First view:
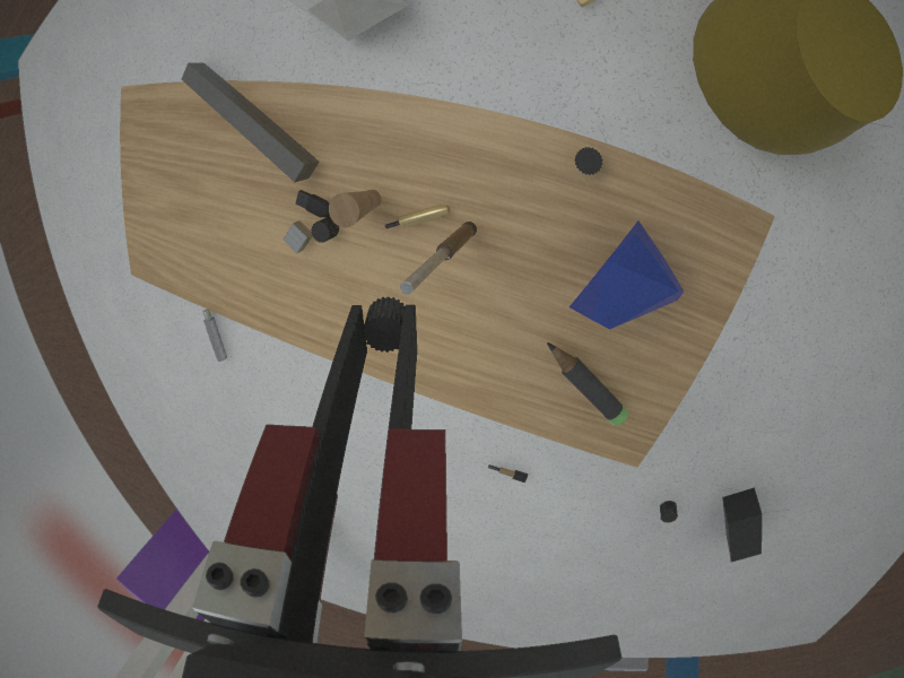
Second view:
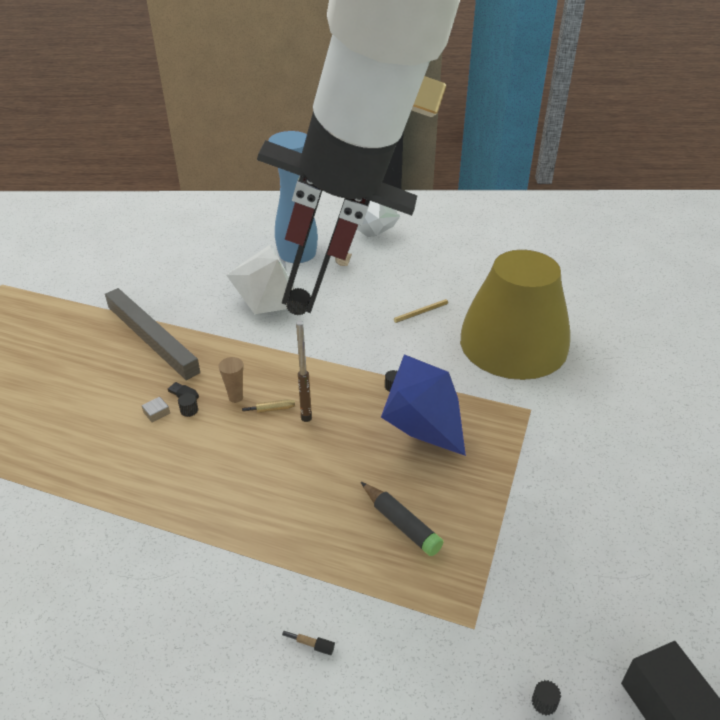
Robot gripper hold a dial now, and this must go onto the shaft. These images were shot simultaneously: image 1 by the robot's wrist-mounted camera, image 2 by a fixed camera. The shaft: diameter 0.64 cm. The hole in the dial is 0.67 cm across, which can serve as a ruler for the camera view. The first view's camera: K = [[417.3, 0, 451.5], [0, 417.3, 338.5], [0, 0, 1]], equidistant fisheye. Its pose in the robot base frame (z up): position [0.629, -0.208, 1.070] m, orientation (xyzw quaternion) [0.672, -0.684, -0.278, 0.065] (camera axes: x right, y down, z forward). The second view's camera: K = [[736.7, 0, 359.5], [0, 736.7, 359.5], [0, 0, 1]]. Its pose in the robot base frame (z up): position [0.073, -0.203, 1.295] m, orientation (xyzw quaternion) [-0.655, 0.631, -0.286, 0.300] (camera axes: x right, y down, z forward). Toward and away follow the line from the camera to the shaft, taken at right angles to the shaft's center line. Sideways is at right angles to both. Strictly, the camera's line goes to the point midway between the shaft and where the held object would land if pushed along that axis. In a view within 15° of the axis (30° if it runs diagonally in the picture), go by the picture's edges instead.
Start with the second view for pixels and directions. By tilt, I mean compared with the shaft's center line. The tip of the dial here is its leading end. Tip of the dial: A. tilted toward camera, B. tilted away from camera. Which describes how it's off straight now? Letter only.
B

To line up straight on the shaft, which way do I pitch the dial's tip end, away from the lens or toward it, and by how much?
Toward the lens, 10°

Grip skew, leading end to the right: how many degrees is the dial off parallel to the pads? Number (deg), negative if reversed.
0

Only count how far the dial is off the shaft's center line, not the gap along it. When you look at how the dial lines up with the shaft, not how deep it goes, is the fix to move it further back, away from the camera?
Yes

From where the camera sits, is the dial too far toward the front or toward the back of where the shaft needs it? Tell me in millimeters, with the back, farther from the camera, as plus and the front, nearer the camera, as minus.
-4.2 mm
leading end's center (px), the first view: (388, 314)
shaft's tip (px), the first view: (406, 288)
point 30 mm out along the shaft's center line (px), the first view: (377, 316)
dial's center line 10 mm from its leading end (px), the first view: (385, 327)
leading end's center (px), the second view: (296, 307)
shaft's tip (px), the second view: (299, 322)
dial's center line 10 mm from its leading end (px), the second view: (299, 299)
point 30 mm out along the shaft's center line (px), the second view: (297, 293)
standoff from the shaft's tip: 18.8 mm
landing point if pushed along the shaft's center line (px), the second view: (297, 325)
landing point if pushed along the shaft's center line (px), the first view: (405, 297)

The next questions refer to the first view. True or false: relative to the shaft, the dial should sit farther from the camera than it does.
False
